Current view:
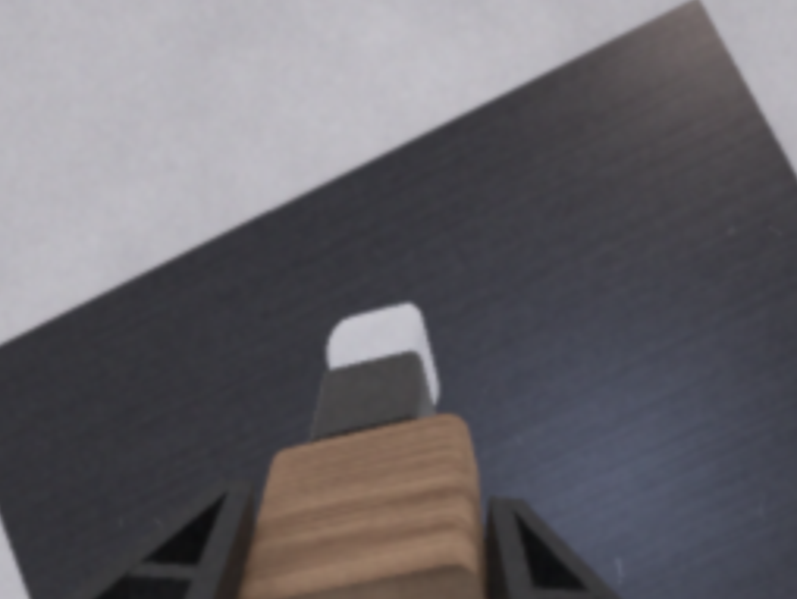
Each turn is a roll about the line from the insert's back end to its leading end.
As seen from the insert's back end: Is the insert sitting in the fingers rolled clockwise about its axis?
No
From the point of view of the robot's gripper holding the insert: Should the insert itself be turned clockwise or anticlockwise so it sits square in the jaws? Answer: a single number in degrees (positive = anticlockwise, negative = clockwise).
-18
